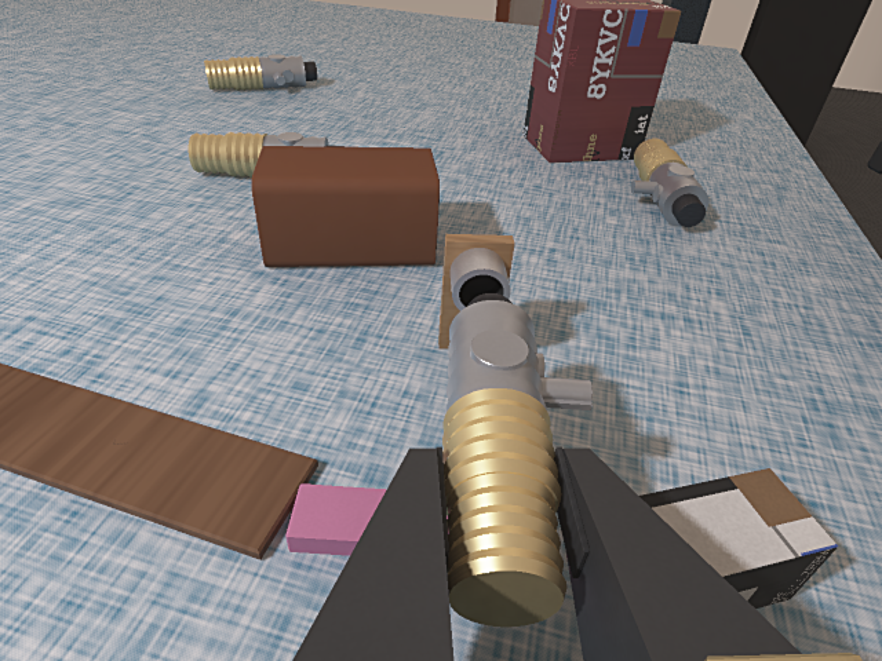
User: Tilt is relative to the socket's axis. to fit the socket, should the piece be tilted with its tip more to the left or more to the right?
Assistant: left
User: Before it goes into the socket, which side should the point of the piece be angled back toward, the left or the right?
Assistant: It should be angled back toward the left.
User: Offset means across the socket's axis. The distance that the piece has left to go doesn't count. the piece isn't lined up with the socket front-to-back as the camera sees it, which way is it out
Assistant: forward, toward the camera
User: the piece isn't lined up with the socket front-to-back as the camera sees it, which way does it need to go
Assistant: back, away from the camera
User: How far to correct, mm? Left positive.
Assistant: 1 mm
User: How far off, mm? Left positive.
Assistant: -1 mm
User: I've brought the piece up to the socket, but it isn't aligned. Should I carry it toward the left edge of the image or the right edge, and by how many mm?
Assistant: The left edge, 1 mm
